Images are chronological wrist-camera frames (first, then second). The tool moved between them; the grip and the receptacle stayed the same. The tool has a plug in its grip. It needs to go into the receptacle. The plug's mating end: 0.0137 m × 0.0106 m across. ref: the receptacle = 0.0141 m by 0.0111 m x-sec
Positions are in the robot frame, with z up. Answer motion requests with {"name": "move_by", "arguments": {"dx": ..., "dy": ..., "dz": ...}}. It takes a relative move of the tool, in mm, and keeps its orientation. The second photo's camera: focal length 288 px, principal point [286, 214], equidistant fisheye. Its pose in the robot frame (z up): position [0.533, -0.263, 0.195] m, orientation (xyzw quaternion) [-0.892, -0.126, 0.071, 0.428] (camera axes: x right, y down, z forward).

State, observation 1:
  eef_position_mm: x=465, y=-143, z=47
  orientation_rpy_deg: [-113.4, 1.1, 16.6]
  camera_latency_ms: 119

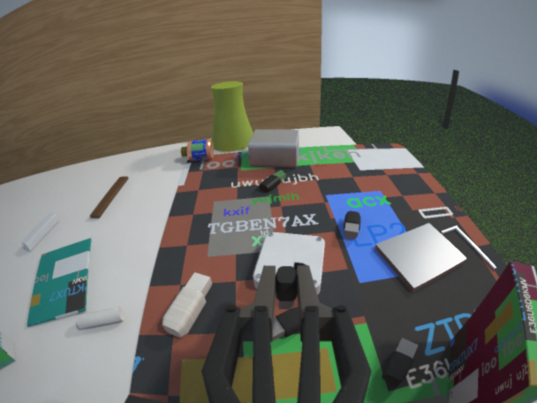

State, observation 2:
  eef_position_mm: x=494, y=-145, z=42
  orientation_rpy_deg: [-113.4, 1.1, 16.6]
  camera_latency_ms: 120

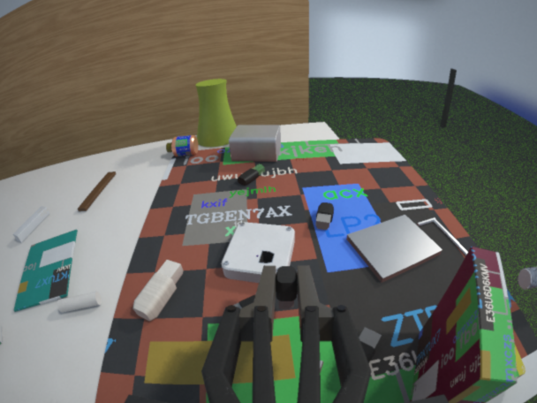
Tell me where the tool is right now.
x=494, y=-145, z=42

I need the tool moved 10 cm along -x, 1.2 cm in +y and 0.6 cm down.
{"name": "move_by", "arguments": {"dx": -100, "dy": 12, "dz": -6}}
